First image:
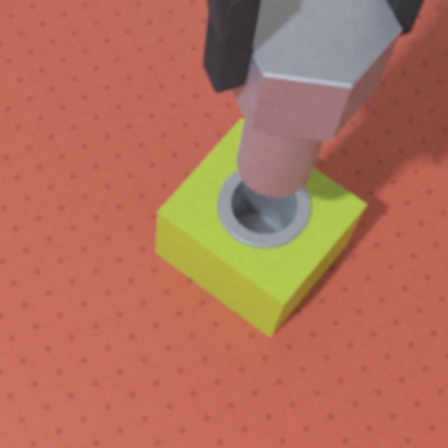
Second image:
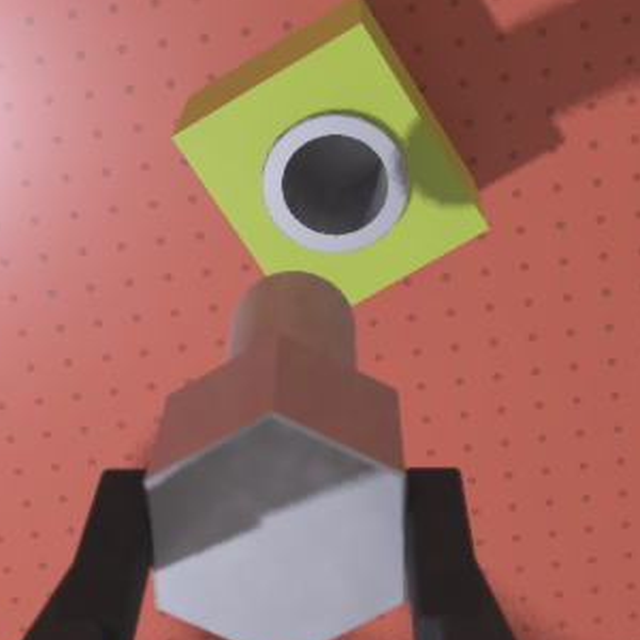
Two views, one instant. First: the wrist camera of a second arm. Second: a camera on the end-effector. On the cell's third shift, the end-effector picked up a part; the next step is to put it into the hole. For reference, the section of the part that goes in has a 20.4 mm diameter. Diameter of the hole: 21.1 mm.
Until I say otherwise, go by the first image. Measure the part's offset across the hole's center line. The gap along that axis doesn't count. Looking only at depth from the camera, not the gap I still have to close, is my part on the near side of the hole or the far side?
It's on the near side.
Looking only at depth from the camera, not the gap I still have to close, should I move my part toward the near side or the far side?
Toward the far side.
